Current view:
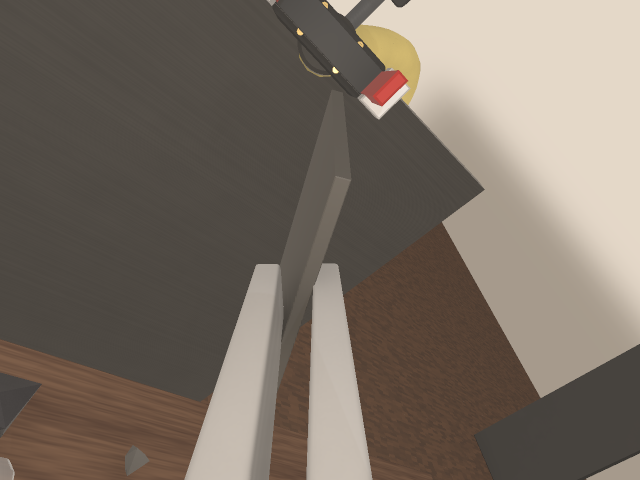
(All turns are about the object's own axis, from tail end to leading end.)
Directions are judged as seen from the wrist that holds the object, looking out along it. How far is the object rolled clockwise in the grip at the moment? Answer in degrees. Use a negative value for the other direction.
17
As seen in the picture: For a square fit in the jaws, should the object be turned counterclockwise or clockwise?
counterclockwise
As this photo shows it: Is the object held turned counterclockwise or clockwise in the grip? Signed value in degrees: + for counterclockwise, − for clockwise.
-17
